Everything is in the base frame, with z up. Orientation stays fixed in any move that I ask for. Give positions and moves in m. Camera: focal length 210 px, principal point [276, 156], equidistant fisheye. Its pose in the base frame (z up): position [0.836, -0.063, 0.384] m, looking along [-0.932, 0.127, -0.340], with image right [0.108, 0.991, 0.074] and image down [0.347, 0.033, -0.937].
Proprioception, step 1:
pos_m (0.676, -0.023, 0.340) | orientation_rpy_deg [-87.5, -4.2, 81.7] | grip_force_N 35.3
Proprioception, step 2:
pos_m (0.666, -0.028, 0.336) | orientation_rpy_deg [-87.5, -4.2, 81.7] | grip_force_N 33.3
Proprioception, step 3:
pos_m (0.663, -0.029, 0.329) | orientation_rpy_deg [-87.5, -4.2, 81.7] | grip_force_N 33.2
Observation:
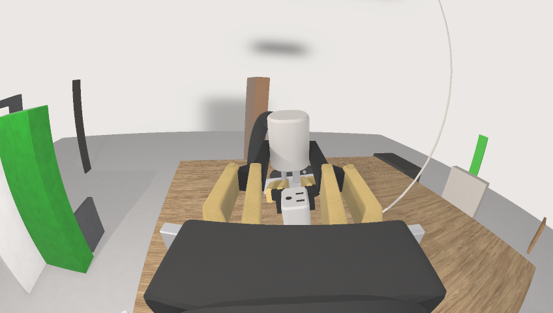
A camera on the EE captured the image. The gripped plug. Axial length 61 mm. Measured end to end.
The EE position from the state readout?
(0.663, -0.029, 0.329)

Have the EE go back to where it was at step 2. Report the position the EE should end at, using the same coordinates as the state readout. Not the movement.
(0.666, -0.028, 0.336)
